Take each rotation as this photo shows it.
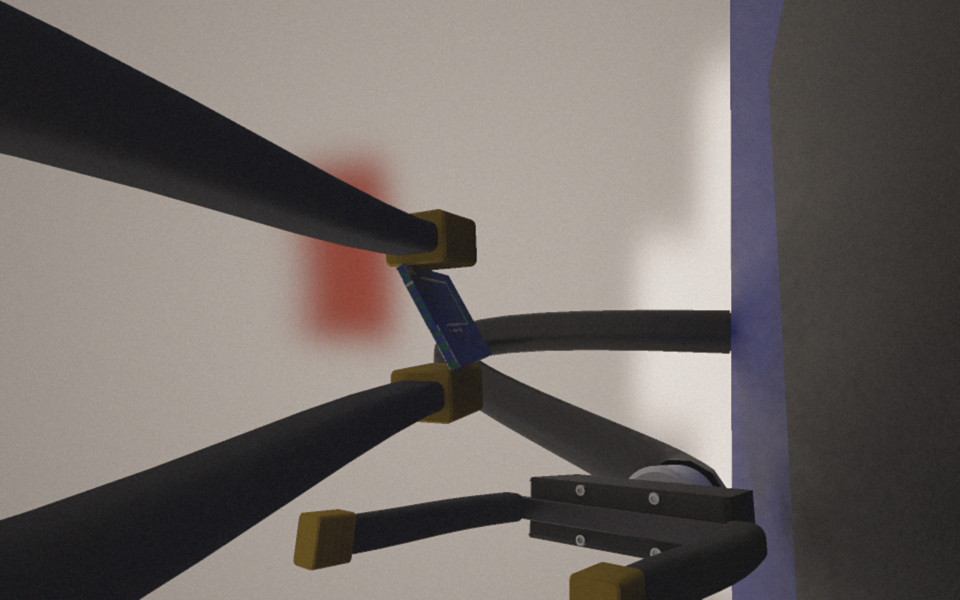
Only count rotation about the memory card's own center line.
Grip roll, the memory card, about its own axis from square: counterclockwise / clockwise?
Counterclockwise
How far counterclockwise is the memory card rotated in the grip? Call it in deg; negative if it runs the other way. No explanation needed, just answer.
+27
